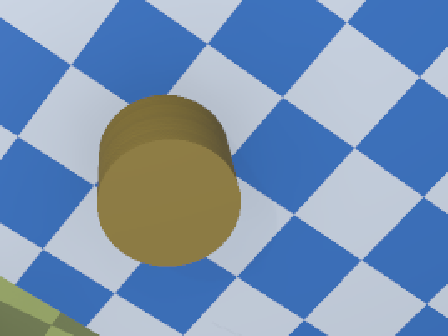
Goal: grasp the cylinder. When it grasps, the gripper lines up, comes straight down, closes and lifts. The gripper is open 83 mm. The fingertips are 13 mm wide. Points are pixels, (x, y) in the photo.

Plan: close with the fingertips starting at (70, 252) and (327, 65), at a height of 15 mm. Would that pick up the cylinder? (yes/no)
yes
